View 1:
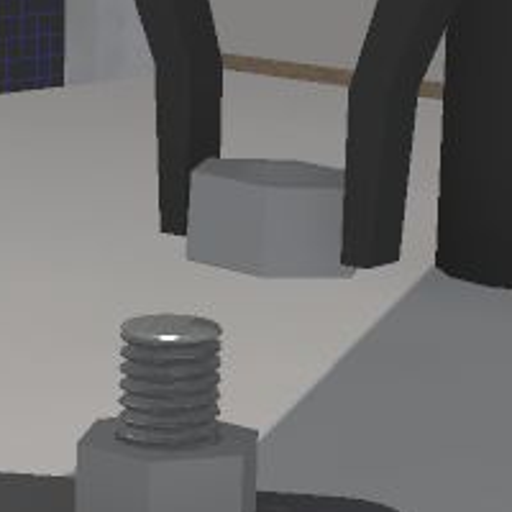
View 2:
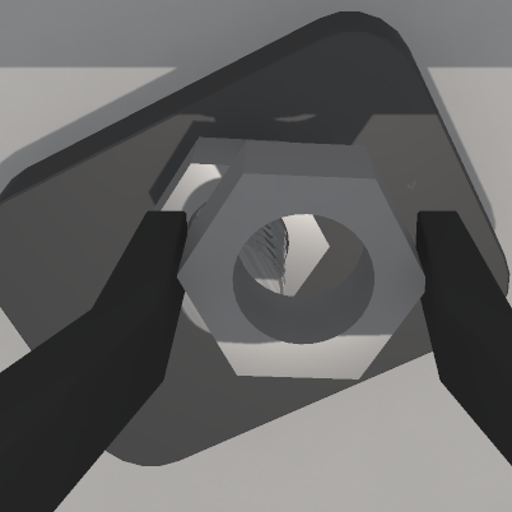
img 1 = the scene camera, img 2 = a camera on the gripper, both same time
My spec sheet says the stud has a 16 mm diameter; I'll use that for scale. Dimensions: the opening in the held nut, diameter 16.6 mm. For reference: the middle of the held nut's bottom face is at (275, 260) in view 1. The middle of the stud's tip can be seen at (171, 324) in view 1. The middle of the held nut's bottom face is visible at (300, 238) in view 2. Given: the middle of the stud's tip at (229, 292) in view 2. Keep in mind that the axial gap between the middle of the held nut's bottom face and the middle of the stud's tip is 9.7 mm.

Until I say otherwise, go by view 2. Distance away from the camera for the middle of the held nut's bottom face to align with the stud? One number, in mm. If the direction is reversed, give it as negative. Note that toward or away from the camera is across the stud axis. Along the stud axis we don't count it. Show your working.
View 2: leading end at (300, 238), stud at (229, 292)
View 1: leading end at (275, 260), stud at (171, 324)
Let g be the gap along the axis, d the offset away from view 2's camera, and s the offset to the right in view 2
s ≈ 9.0 mm
In view 2 it looks -8.1 mm out along the axis: 0.45 g + 0.89 d - 0.06 s = -8.1
In view 1 it looks 10.4 mm out along the axis: 0.97 g - 0.17 d - 0.15 s = 10.4
Solving: g = 9.8 mm, d = -13.4 mm
So: 13.4
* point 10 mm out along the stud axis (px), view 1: (173, 260)
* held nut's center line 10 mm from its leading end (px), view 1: (280, 196)
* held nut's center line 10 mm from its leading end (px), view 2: (302, 268)
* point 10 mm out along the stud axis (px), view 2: (224, 325)
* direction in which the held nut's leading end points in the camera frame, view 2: [-0.03, -0.38, 0.92]
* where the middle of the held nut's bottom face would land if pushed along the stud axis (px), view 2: (300, 210)
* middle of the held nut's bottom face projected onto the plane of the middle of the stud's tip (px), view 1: (273, 322)
